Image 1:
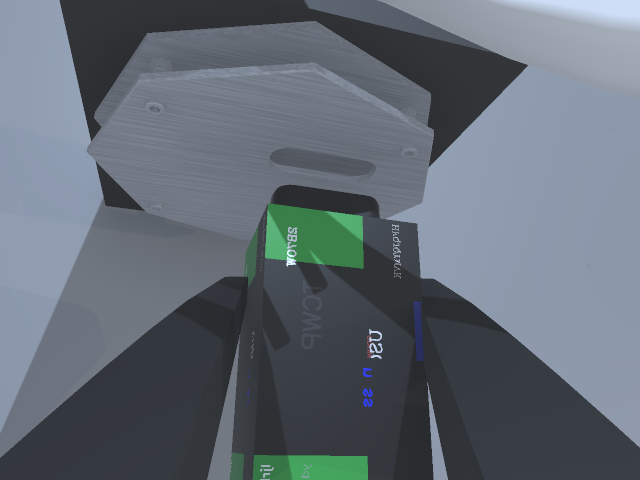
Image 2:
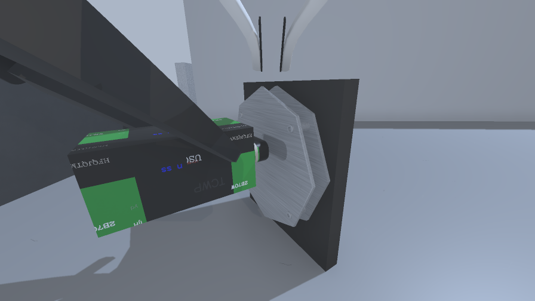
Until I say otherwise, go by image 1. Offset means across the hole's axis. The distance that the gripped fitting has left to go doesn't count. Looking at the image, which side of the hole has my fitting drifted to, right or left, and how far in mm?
Right, 0.9 mm
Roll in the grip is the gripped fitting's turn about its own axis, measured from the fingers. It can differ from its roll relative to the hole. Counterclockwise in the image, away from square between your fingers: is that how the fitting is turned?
No
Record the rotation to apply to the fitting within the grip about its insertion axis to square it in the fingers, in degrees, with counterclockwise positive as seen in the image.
+17°
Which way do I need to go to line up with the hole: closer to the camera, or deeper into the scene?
Deeper into the scene.
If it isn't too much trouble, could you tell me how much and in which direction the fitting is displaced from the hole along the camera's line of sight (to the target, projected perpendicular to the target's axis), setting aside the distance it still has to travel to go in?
2.7 mm toward the camera
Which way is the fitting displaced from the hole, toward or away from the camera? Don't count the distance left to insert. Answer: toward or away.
toward
